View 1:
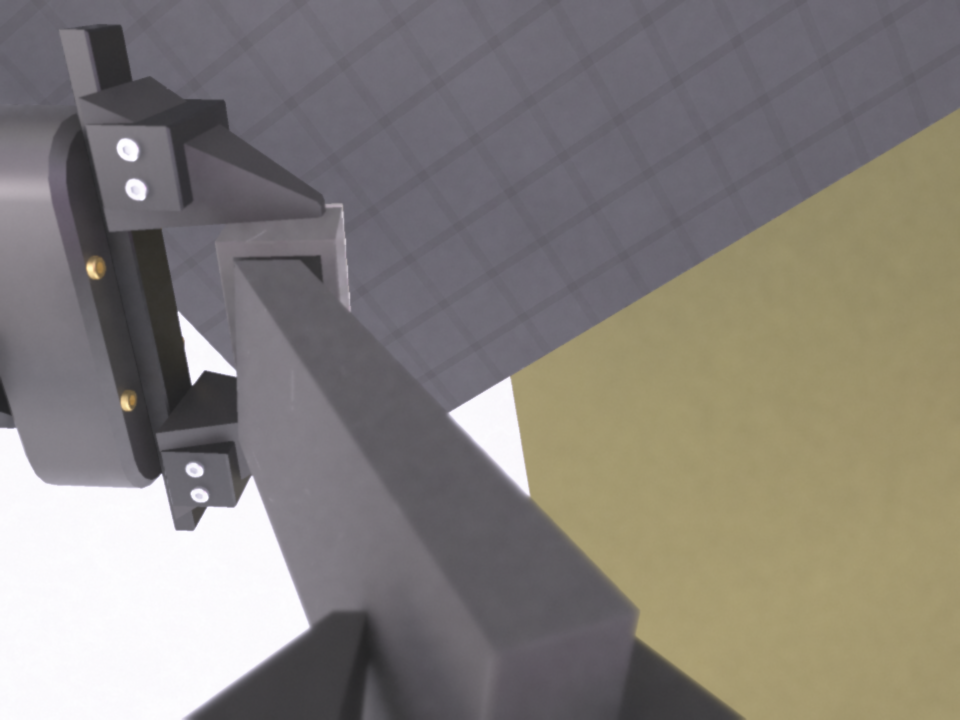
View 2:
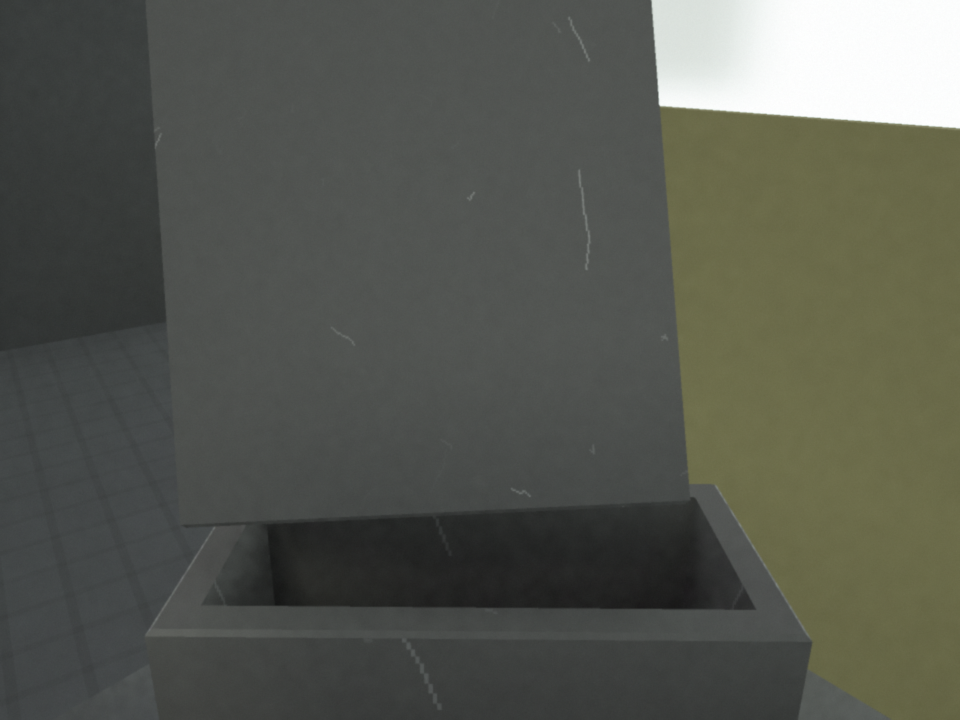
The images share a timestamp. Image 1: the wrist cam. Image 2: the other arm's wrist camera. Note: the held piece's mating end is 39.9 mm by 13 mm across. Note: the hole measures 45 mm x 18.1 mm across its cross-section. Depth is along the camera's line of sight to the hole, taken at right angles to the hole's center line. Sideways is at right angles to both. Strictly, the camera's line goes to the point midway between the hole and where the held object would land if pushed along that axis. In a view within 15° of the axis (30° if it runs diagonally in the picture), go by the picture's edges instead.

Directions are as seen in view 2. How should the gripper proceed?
Swing the held piece's back end 4 degrees right and 20 degrees towards the camera, pivoting on its tip. Turn it 7 degrees counterclockwise, as seen from its back end. Move the held piece 3.5 mm right and 3.1 mm away from the camera. Then slide it straight in.
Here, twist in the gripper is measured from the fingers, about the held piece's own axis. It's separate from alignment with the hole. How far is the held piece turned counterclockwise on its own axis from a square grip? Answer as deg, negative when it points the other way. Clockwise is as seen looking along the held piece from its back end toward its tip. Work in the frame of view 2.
-5
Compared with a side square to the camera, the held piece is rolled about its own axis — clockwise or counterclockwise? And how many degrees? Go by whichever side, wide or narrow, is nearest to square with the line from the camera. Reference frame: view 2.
Clockwise, 11 degrees
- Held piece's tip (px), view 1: x=267, y=351
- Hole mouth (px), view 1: x=288, y=351
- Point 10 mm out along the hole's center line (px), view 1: x=282, y=373
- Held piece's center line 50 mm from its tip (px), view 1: x=332, y=462
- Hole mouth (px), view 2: x=478, y=544
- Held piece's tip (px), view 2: x=439, y=501
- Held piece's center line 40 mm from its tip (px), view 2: x=406, y=38
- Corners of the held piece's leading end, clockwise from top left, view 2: x=180, y=528, x=251, y=499, x=668, y=477, x=690, y=504
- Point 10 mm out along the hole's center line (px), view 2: x=479, y=446
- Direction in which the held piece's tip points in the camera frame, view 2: [0.07, 1.00, -0.02]
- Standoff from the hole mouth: 6.3 mm
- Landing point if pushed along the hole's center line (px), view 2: x=440, y=564
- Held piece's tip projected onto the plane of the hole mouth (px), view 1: x=272, y=338
